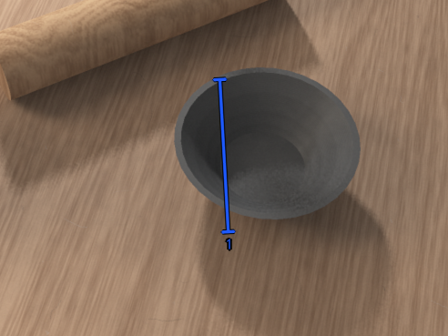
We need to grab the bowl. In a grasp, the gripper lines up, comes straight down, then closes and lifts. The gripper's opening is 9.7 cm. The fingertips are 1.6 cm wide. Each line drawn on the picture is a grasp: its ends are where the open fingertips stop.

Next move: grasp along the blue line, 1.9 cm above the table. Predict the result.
It's held firmly, and lifts cleanly.
